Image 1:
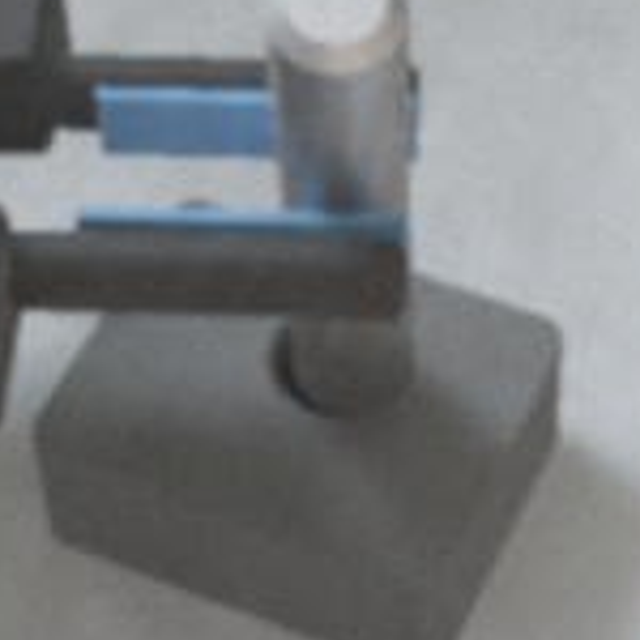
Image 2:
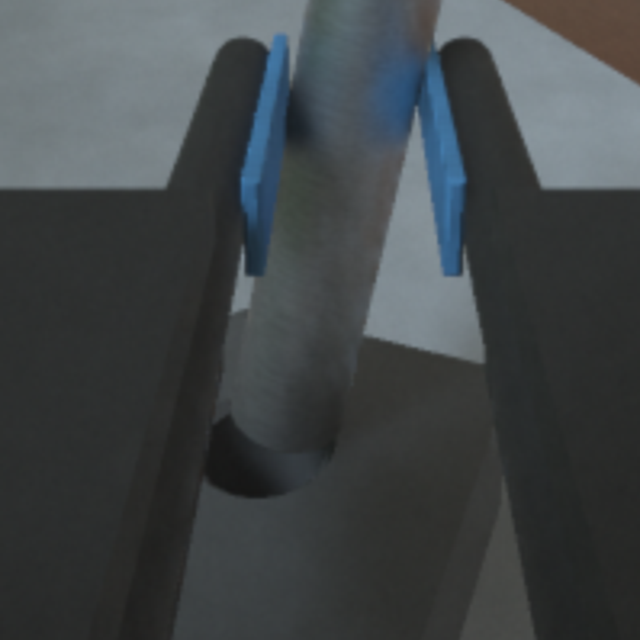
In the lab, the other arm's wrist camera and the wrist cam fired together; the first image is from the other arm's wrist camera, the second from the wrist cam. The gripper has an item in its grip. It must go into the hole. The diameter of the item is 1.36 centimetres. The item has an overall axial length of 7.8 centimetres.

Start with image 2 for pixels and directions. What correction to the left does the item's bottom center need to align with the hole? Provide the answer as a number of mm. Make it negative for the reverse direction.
3

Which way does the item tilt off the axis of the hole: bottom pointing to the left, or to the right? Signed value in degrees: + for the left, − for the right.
11.2

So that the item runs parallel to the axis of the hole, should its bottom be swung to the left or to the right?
right

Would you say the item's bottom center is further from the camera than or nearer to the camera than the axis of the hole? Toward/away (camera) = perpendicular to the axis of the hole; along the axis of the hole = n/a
further

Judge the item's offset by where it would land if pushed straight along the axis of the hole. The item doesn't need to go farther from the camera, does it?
No, it doesn't.

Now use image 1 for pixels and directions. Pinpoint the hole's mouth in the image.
(341, 357)

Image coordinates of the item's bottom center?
(352, 369)

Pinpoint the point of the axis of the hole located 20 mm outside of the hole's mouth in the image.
(336, 249)

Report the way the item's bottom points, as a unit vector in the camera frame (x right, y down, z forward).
[-0.01, 0.55, 0.84]

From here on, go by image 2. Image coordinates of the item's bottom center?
(284, 423)

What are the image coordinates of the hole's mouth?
(263, 440)

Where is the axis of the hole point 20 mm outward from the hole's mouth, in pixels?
(257, 297)

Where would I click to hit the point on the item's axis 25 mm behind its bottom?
(322, 244)

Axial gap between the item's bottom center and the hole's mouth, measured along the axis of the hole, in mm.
1 mm

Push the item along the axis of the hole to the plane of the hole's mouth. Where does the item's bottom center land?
(284, 431)

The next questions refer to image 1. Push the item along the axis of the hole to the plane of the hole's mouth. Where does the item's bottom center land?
(353, 375)
